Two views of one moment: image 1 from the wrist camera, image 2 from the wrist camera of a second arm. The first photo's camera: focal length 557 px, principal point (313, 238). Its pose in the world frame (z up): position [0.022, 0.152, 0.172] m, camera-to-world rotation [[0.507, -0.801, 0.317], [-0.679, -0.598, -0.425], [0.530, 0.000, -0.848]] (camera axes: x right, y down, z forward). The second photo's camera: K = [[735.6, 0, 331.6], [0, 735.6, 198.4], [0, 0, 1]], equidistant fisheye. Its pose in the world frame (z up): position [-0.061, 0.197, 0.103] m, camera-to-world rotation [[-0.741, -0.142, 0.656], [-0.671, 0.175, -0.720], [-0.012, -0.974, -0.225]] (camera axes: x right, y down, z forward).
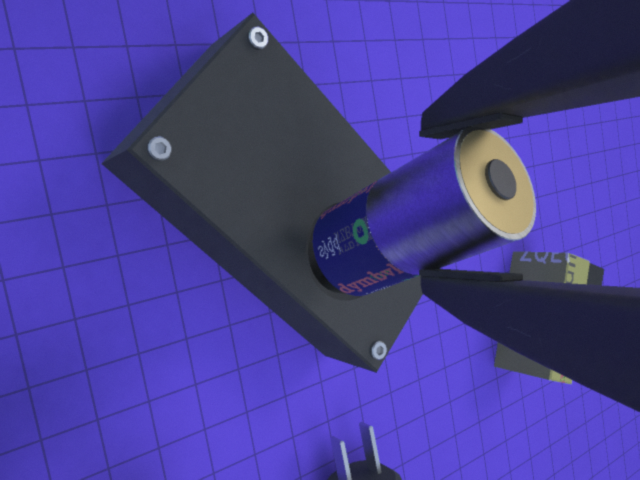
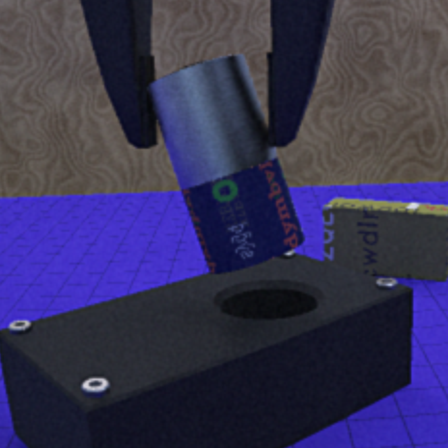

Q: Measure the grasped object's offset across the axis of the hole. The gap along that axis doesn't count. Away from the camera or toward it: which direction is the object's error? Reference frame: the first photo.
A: Toward the camera.
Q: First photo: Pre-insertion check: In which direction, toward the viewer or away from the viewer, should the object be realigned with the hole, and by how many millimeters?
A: Away from the viewer, 10.2 mm
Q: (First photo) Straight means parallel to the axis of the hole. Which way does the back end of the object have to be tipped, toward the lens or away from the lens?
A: Toward the lens
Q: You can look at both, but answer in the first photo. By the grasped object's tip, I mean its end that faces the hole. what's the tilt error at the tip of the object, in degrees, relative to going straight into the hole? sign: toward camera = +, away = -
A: +4°
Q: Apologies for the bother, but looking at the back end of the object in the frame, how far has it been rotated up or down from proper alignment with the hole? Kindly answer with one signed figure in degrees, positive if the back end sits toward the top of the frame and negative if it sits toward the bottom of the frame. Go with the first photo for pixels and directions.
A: +18°
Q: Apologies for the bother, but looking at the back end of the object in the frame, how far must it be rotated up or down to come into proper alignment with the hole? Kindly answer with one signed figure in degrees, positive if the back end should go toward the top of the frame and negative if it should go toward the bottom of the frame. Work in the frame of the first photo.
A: -18°
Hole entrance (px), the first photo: (348, 250)
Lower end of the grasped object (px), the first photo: (350, 250)
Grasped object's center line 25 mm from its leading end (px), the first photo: (413, 220)
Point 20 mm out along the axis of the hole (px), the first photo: (389, 252)
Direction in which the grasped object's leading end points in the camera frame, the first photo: [-0.57, 0.31, 0.76]
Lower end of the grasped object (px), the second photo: (257, 256)
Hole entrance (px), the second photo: (269, 298)
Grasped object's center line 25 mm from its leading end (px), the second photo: (226, 163)
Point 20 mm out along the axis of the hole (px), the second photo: (266, 228)
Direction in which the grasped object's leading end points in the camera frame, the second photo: [0.31, 0.94, 0.11]
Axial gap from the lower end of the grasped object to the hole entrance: 15.2 mm
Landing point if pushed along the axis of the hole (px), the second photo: (260, 311)
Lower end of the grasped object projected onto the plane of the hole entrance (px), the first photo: (320, 249)
